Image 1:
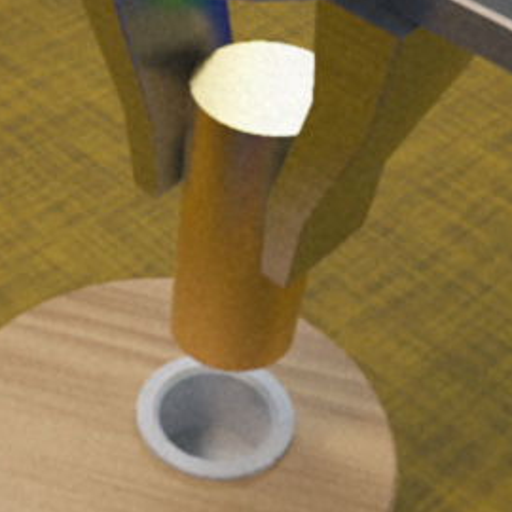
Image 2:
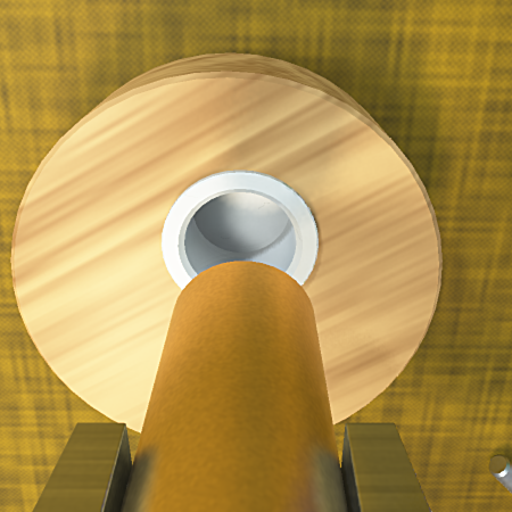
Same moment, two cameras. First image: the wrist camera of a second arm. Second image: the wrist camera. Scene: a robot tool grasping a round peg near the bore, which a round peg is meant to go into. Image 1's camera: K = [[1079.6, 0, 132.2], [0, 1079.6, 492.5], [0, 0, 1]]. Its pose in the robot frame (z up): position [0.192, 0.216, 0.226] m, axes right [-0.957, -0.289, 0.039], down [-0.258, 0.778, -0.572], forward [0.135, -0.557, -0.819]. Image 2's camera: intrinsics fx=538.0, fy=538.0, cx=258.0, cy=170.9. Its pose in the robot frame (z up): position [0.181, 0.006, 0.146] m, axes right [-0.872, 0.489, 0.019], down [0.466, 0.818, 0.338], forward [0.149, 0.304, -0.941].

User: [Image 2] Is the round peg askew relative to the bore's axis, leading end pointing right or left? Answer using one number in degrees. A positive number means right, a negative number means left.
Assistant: 1

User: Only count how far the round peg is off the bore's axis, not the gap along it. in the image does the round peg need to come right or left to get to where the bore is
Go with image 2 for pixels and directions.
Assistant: left

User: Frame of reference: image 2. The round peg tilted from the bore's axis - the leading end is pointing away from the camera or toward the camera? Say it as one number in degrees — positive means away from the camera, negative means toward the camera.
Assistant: 1

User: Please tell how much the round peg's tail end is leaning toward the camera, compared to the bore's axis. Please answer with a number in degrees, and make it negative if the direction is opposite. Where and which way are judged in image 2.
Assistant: 1

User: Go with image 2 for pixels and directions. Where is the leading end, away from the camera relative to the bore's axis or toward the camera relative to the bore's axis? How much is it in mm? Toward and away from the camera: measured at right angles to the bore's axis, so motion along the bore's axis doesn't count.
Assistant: Away, 0.3 mm

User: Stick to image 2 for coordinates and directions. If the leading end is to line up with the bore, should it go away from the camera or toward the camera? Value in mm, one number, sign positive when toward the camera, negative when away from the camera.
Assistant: 0.3
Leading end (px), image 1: (232, 325)
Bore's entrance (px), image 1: (215, 412)
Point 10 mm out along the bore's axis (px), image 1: (220, 383)
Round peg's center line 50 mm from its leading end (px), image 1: (264, 116)
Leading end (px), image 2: (243, 324)
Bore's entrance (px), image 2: (240, 246)
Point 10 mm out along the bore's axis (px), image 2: (239, 268)
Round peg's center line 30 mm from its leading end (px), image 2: (237, 461)
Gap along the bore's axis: 29.6 mm
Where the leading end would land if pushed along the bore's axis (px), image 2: (244, 248)
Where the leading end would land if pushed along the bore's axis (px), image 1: (217, 415)
